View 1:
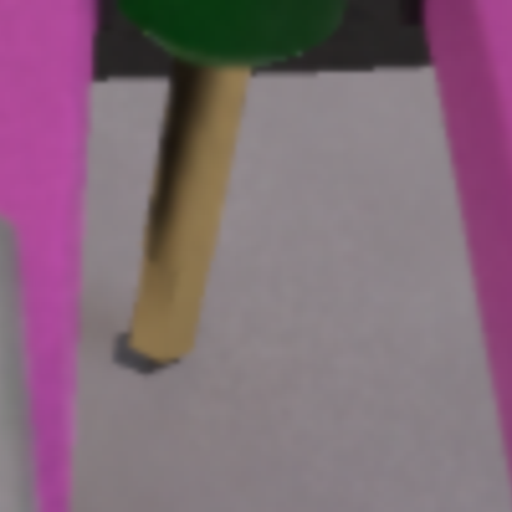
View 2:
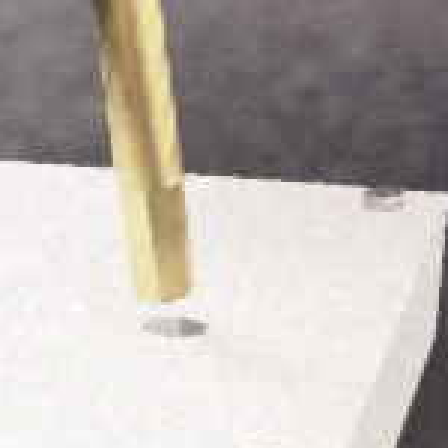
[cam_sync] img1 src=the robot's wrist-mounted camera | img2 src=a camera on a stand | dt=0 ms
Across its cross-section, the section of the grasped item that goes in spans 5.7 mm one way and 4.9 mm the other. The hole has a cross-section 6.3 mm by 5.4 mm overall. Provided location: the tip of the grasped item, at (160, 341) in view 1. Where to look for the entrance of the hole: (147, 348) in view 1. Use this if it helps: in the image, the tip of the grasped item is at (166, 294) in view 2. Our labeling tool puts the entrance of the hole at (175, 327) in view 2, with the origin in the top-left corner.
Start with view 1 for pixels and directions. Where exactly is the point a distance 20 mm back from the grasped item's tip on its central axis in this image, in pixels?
(196, 147)
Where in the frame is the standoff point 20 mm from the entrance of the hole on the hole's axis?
(132, 157)
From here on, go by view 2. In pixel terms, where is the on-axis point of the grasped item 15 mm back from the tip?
(142, 125)
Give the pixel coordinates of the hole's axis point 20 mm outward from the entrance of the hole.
(188, 99)
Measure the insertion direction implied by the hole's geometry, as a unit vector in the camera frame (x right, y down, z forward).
[0.03, 0.89, 0.46]
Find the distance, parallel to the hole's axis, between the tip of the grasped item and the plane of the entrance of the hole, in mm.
2.3 mm
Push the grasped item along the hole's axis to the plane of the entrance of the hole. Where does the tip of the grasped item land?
(164, 320)
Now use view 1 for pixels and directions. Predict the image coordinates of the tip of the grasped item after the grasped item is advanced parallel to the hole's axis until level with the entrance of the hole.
(162, 361)
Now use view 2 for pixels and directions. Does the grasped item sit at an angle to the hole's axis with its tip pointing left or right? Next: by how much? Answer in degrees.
Right, 10.6 deg
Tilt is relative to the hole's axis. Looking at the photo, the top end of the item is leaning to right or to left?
left
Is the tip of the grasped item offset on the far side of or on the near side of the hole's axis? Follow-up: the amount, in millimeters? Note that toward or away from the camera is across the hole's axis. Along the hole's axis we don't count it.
Far side, 1.8 mm
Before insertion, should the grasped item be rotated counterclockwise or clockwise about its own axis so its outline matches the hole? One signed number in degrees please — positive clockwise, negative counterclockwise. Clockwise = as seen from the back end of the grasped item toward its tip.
1.0
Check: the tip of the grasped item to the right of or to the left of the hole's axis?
Left
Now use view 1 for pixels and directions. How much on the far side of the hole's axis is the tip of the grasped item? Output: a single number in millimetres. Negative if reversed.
-1.7
